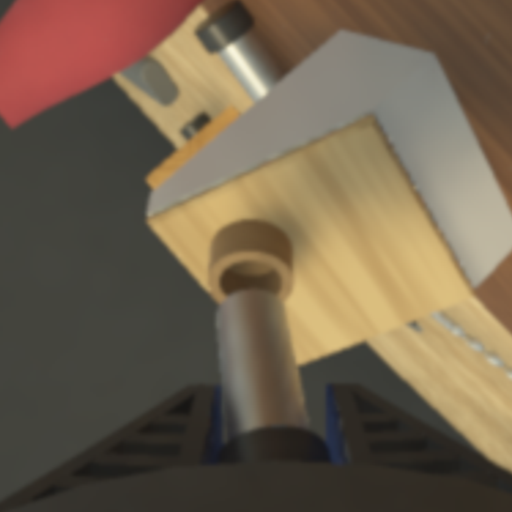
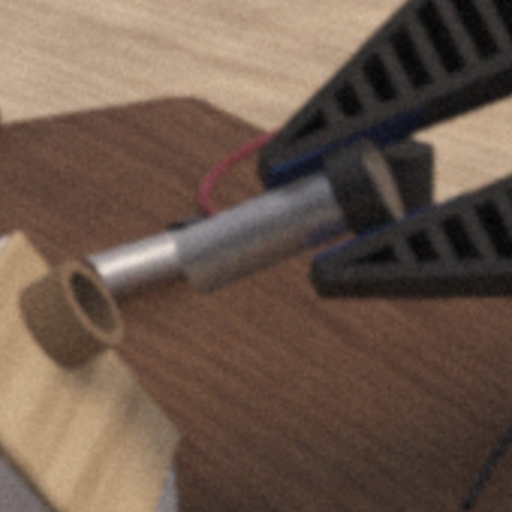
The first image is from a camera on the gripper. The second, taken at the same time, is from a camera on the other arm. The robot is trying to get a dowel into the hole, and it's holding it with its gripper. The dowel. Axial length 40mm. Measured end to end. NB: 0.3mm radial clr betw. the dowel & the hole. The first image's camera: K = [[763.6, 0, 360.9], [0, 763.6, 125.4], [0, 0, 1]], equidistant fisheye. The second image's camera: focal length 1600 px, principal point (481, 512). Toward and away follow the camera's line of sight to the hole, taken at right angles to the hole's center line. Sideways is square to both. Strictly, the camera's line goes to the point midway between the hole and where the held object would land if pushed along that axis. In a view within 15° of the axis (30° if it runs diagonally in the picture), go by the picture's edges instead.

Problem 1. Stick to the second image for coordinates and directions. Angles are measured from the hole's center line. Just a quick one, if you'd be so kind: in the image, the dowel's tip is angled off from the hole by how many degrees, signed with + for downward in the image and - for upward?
-7°
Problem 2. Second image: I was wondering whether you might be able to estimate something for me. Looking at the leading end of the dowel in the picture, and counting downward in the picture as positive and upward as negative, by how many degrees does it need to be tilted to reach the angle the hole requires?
+7°
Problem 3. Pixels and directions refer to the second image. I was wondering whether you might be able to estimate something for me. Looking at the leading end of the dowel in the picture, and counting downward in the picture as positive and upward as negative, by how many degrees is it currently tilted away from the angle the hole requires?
-7°
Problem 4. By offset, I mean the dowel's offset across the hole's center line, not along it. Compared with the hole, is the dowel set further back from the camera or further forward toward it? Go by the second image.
Further back
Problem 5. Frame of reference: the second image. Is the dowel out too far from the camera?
Yes
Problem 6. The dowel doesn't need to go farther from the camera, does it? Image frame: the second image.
No, it doesn't.
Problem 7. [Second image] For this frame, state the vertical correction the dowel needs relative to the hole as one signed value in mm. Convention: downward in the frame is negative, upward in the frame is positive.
+3.3 mm
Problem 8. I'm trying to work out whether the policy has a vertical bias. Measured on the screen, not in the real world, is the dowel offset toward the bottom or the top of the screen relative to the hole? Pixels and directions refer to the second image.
Bottom
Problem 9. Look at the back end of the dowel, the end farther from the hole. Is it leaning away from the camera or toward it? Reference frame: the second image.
Away
